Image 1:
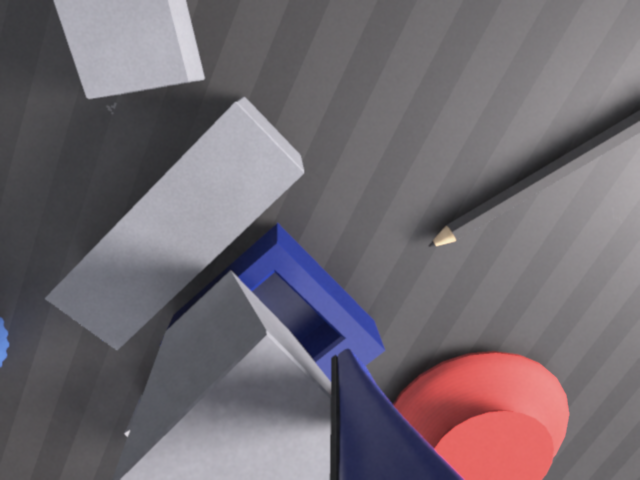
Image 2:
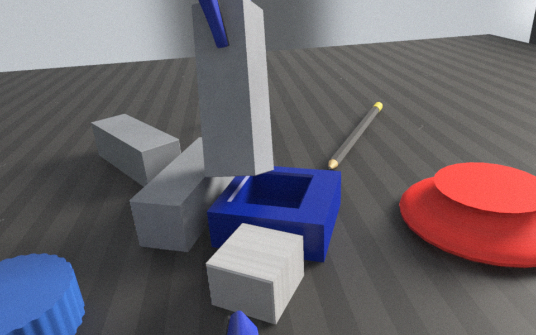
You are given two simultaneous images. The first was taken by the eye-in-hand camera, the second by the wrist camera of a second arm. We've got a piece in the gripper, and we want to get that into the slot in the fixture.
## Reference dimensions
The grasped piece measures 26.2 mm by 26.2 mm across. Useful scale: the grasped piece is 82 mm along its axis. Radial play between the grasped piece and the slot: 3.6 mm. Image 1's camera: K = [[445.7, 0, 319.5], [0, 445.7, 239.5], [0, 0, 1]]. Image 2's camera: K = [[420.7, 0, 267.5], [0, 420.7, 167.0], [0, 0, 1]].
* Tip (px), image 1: (228, 329)
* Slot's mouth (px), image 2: (272, 187)
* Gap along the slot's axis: 0.008 m
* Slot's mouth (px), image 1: (272, 337)
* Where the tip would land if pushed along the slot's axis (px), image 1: (231, 316)
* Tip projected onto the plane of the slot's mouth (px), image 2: (242, 188)
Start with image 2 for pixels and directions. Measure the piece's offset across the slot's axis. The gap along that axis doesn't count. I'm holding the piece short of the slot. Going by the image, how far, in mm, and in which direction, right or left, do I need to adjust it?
16 mm, right
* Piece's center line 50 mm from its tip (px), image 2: (233, 73)
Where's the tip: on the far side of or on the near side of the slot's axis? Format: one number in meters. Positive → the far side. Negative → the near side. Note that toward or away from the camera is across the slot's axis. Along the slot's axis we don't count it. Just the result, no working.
0.002
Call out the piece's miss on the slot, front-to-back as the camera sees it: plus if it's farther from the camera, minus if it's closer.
+2 mm
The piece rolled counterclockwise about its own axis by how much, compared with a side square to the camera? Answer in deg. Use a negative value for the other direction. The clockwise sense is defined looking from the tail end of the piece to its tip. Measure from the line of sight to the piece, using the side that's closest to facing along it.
-24
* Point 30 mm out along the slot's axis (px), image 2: (269, 132)
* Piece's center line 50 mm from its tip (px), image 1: (242, 385)
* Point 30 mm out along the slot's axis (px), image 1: (270, 398)
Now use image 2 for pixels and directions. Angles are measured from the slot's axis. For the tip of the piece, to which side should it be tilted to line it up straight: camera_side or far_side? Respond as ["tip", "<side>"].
["tip", "far_side"]
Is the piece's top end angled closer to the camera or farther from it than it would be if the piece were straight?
It's angled farther from the camera.
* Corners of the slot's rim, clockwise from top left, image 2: (252, 170), (311, 175), (297, 207), (230, 200)
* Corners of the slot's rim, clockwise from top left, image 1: (200, 336), (274, 273), (341, 338), (270, 394)
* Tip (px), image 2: (240, 173)
